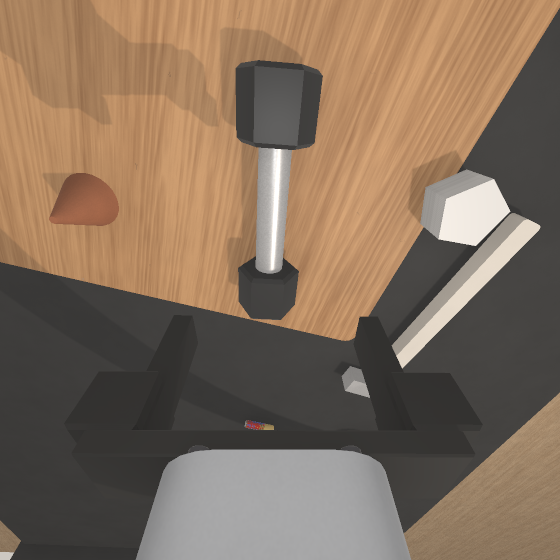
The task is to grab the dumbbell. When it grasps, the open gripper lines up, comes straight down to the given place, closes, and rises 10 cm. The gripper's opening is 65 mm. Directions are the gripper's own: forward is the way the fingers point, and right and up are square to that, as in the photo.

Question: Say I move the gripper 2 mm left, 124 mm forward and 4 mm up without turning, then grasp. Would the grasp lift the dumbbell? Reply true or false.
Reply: false
